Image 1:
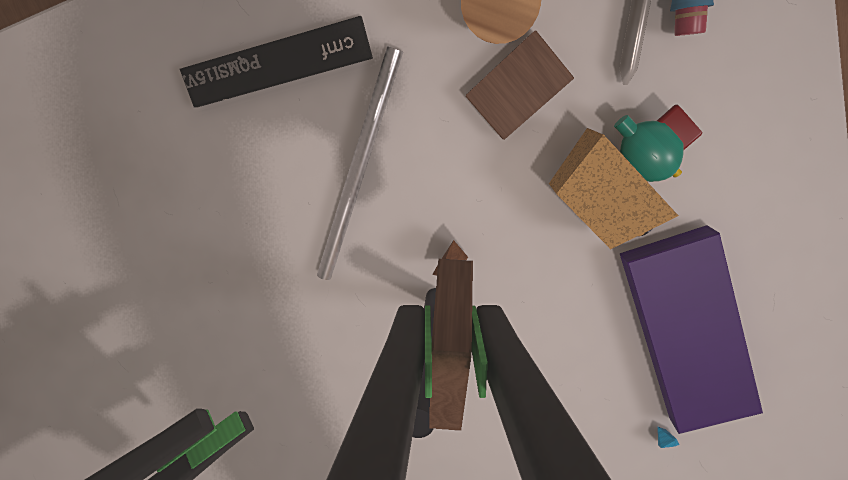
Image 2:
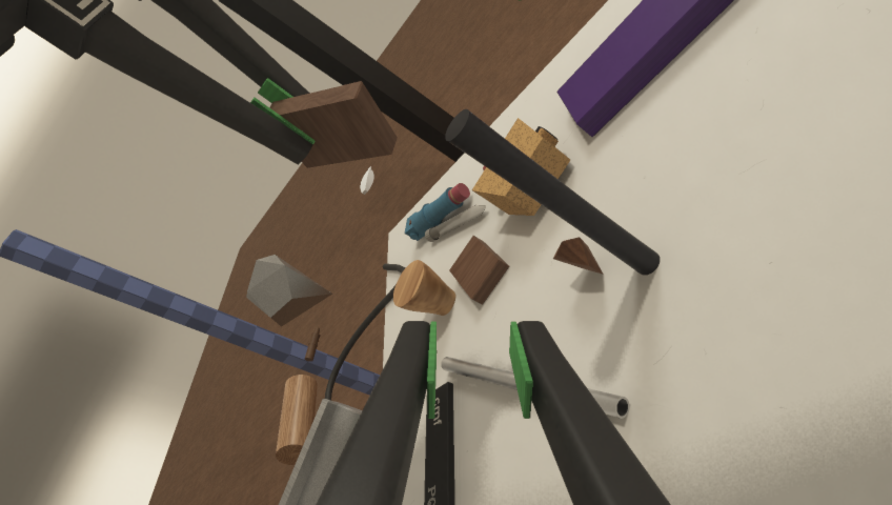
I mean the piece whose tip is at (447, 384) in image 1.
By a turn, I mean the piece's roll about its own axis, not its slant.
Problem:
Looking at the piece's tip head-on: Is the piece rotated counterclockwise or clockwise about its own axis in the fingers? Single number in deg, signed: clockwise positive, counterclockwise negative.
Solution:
-4.6
